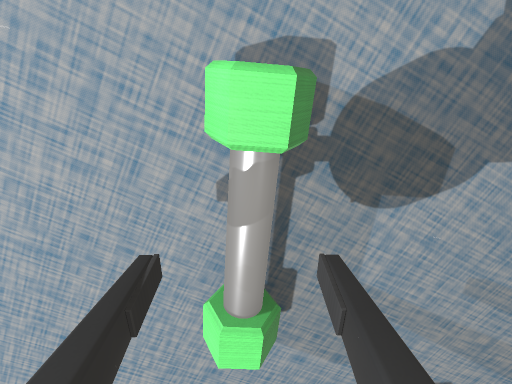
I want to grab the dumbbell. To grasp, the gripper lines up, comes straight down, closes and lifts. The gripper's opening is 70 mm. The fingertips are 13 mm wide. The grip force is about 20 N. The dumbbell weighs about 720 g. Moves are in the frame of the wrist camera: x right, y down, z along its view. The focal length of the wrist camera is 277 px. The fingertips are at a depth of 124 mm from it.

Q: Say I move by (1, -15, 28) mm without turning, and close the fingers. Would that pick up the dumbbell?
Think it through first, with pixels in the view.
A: Open fingertips: (181, 223) and (308, 223)
Their height above the table: 17 mm
Way in: clear.
The fingers overlap it by 16 mm from their tips.
Width at the pads: 24 mm
Once gripped, the pads press on it head-on.
Weight: about 720 g
Center of mass: (248, 232), 3 mm horizontally from the middle of where it's gripped
The pads can hold that.
Answer: Yes.
